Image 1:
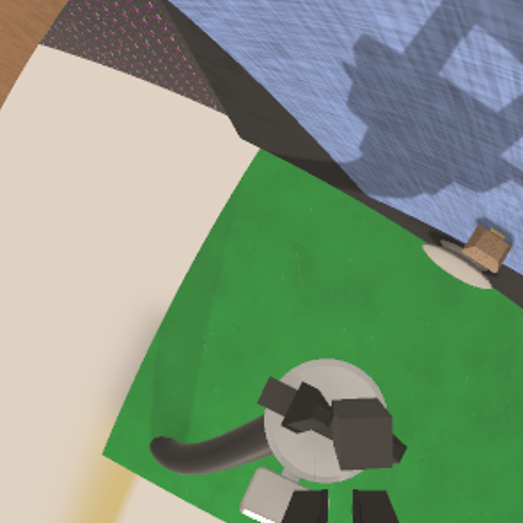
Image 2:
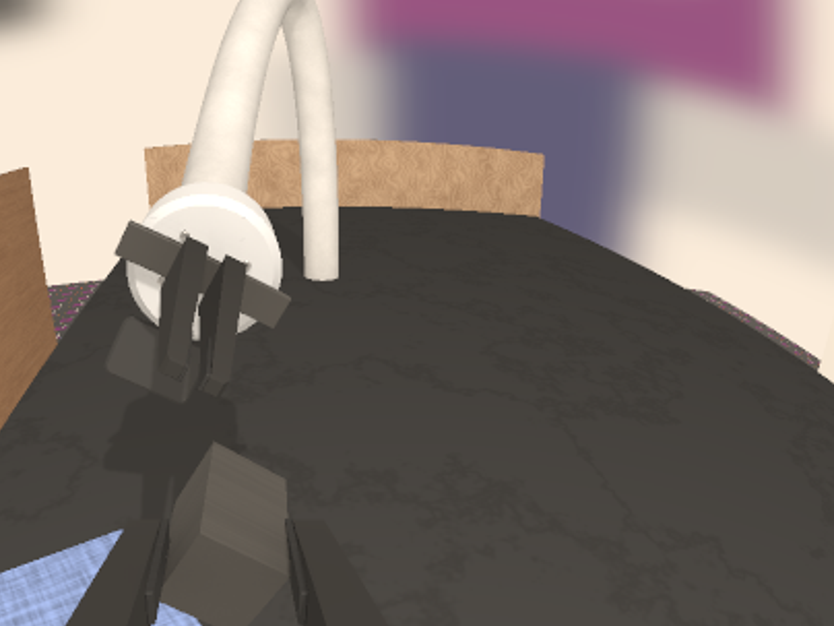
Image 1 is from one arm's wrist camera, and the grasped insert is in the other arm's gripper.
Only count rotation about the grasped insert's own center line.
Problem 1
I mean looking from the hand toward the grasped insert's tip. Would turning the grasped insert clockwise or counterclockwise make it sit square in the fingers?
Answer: counterclockwise
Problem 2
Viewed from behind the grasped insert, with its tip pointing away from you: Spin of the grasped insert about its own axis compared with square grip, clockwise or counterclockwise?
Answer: clockwise
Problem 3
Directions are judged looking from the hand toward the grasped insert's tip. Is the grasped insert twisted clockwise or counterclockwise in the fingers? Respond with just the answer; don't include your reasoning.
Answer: clockwise
